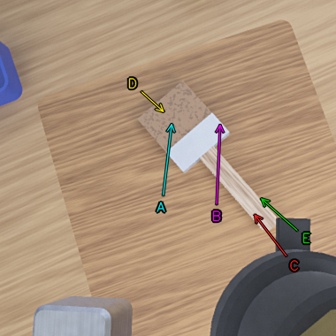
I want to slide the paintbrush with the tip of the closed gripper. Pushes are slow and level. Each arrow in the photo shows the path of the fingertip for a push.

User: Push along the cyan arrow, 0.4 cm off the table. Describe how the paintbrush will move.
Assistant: It slides, and turns clockwise by about 20° (seen from above).
